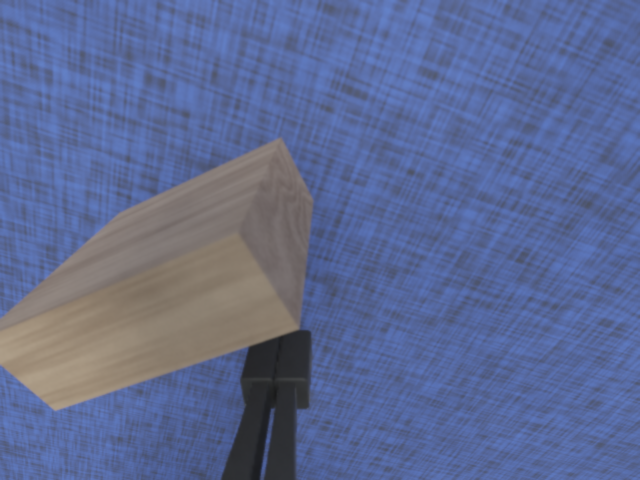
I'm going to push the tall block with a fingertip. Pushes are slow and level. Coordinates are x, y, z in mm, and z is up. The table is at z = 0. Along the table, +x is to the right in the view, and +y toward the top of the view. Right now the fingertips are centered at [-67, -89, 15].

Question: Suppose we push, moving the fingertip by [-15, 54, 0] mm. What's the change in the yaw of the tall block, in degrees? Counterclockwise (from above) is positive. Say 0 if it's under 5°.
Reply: 19
